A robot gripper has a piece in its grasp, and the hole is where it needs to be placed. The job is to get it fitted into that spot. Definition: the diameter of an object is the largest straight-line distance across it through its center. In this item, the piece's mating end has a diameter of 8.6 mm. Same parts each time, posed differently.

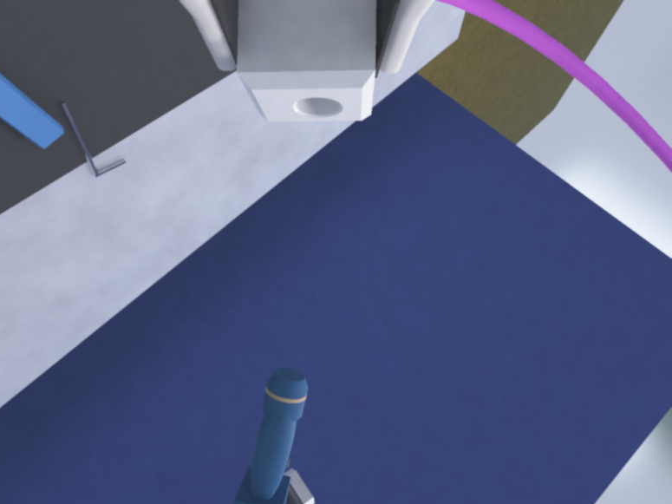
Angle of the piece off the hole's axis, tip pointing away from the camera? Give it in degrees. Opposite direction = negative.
-11.1

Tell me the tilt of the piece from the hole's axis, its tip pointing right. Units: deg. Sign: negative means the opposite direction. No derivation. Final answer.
11.4

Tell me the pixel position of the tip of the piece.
[290, 374]

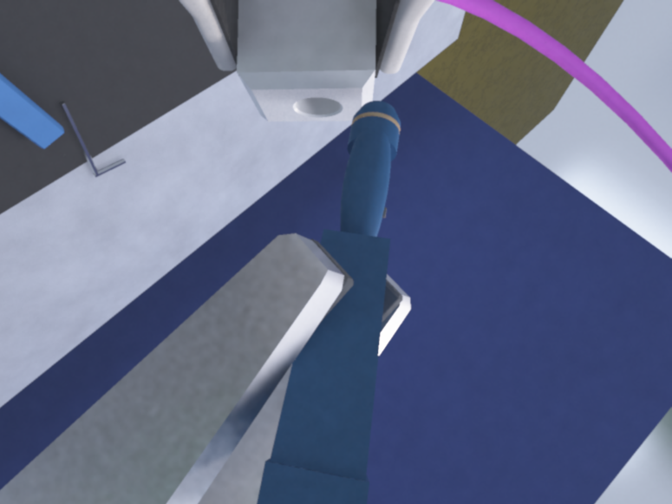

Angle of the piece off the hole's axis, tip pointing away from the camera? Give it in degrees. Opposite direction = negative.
16.2

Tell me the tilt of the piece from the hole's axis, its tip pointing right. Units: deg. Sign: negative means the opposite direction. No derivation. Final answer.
8.4

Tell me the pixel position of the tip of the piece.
[378, 112]
